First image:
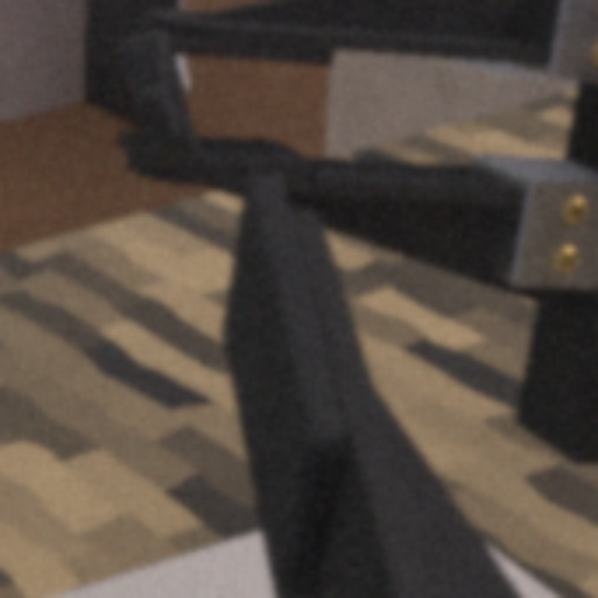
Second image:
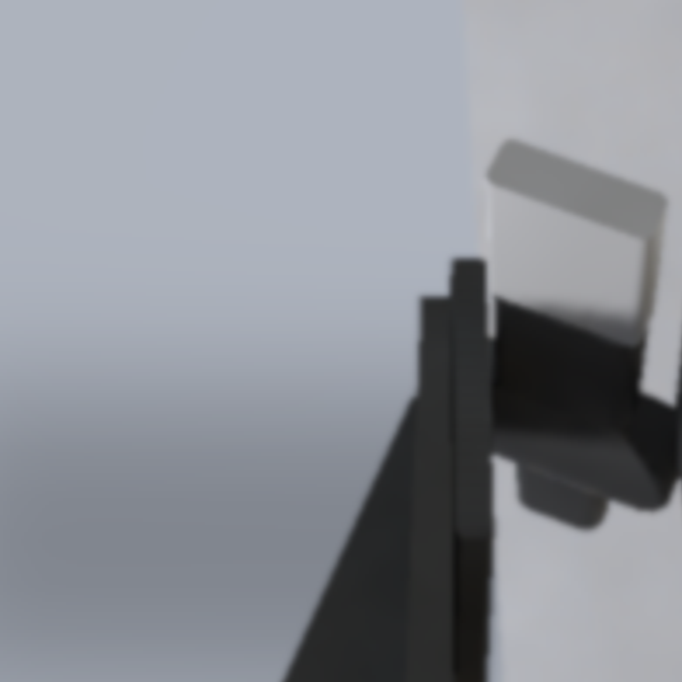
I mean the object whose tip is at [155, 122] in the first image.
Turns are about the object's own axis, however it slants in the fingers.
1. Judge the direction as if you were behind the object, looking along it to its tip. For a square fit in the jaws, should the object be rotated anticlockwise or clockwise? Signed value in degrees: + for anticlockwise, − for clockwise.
24

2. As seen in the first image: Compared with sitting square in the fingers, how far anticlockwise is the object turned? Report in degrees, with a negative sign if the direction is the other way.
24

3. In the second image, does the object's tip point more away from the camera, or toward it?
Away
